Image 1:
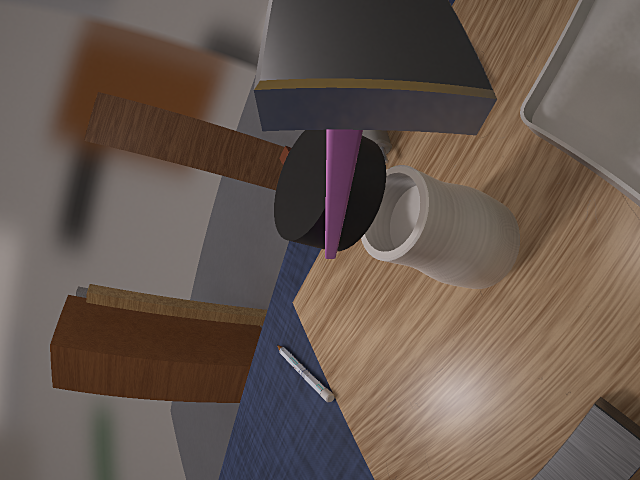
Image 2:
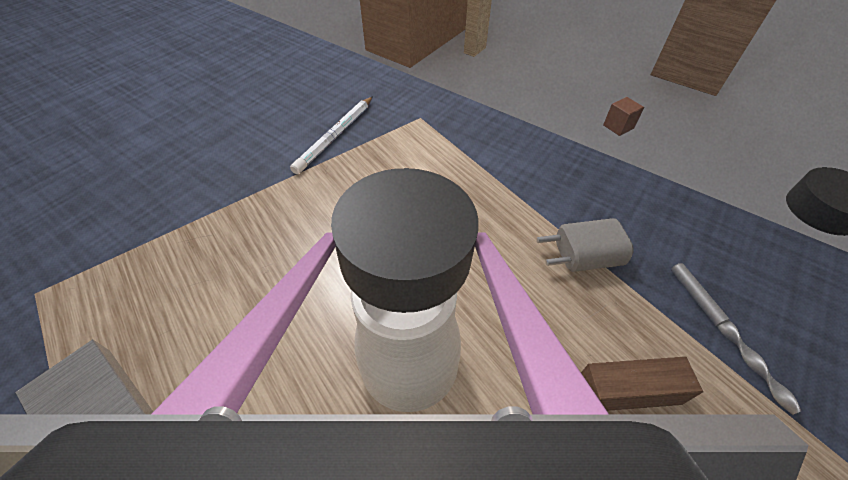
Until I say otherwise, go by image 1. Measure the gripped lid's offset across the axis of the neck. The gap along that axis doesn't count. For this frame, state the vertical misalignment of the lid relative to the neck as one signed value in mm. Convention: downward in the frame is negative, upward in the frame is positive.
+1.4 mm

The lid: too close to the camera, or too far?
Too far

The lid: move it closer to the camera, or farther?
Closer

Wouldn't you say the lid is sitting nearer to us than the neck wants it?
No
